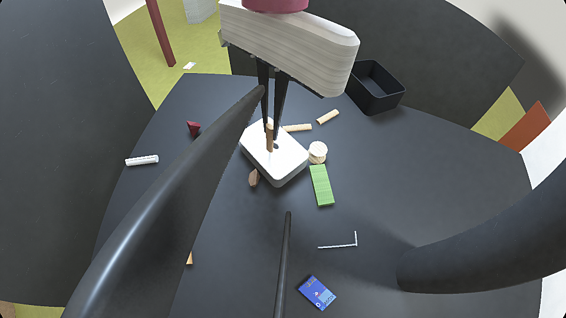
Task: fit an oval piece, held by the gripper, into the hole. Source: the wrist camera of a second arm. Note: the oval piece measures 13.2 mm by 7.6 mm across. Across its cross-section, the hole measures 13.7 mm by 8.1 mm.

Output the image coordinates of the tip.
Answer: (269, 149)
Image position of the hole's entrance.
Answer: (275, 145)
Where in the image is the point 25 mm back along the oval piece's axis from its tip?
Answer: (269, 139)
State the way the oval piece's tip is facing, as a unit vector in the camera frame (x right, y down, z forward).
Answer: [-0.06, 0.53, 0.85]
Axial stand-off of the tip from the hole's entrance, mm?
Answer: Unclear at this size: probably 0 to 15 mm. A closer look would settle it.
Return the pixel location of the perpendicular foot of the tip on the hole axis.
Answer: (275, 144)
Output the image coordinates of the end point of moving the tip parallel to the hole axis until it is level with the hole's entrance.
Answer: (269, 151)
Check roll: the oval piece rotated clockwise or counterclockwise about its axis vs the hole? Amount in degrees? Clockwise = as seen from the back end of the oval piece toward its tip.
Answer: Unclear from this view: somewhere between 25.0° clockwise and 8.0° counterclockwise. I'd look again from closer, or from another side.
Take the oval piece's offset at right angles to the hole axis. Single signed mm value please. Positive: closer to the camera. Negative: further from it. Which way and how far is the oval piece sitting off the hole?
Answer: 9.5
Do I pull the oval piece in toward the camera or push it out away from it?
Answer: Push it out away from the camera, 9.5 mm.
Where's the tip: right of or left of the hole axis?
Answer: left
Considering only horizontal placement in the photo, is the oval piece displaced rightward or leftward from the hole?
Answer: It's displaced leftward.
